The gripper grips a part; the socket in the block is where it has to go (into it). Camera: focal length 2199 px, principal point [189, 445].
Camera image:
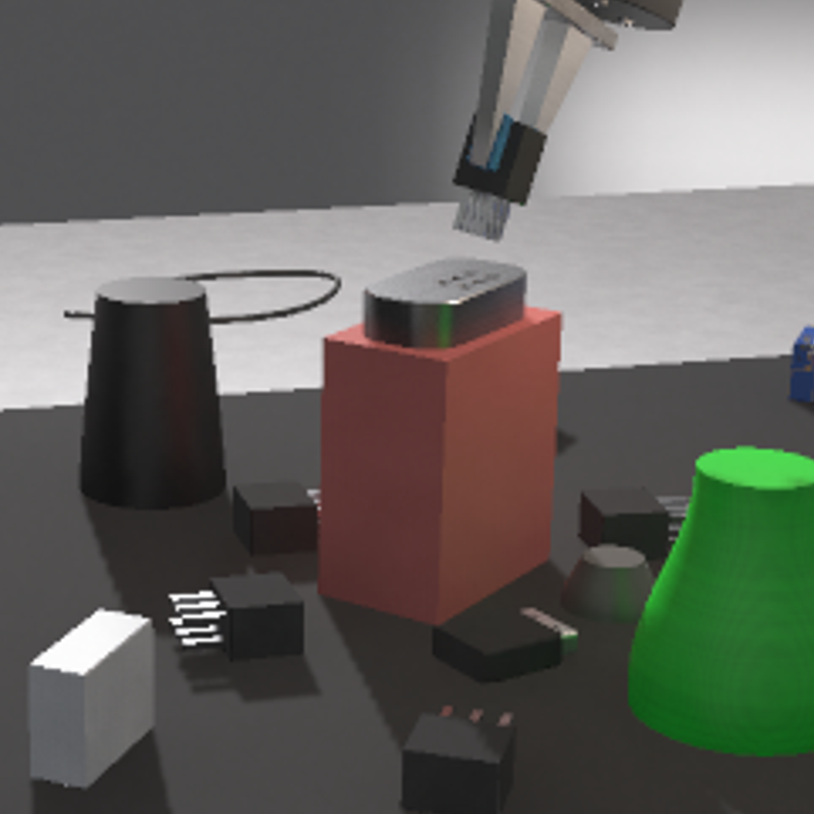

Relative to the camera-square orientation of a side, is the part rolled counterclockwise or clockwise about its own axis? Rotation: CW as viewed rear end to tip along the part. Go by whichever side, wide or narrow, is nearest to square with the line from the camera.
Clockwise

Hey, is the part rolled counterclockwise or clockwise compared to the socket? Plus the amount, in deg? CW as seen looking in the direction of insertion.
Counterclockwise, 10°

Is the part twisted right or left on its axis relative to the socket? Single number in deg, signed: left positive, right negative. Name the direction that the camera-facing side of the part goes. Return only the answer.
-10

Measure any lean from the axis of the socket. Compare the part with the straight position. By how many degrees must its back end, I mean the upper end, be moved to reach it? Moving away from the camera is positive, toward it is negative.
-13°

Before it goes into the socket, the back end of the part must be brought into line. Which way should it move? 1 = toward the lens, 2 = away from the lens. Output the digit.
1

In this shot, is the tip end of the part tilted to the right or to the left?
It's tilted to the left.

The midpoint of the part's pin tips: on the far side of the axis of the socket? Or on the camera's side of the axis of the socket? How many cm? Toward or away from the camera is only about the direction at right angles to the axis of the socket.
Hard to tell from this view: somewhere between 1.10 cm to the camera's side and 0.80 cm to the far side. I'd look again from closer, or from another side.

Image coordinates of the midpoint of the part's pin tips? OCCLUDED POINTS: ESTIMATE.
[476, 235]

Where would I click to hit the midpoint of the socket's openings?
[467, 279]

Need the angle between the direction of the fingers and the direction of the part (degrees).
0°

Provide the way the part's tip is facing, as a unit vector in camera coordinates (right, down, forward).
[-0.29, 0.95, 0.13]

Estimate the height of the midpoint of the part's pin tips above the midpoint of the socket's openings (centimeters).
1.51 cm

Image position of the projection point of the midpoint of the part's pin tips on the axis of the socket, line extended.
[469, 232]
